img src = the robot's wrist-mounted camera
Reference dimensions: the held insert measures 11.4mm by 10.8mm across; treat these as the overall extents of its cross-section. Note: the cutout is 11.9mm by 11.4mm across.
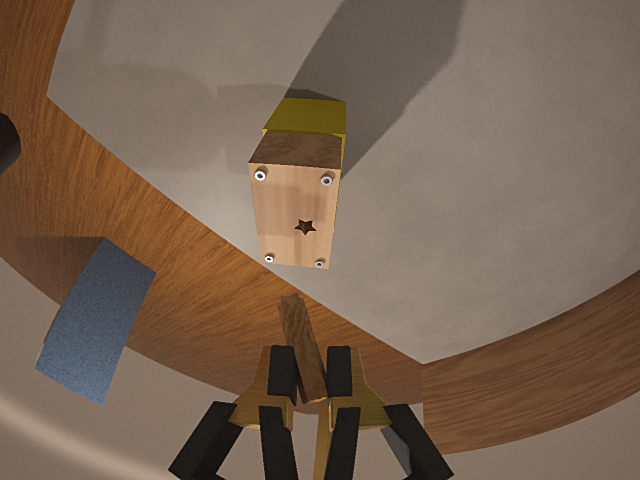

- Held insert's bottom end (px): (289, 299)
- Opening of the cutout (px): (305, 226)
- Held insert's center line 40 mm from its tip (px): (316, 394)
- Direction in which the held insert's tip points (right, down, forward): [-0.28, -0.75, 0.60]
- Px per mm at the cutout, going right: 2.0
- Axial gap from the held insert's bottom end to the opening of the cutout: 43.2 mm
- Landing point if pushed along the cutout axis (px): (302, 226)
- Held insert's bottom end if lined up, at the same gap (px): (293, 299)
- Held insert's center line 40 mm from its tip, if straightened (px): (274, 395)
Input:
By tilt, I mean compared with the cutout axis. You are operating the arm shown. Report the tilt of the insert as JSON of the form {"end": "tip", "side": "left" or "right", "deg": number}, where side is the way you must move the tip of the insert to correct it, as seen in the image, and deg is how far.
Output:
{"end": "tip", "side": "right", "deg": 21.4}
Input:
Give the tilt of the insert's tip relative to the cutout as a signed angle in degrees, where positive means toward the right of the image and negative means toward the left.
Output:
-21.4°
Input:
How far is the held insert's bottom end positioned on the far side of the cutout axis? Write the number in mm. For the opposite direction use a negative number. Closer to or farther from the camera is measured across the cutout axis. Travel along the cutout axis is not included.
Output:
0.0
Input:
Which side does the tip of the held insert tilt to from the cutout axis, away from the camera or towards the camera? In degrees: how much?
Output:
Towards, 1.6 degrees
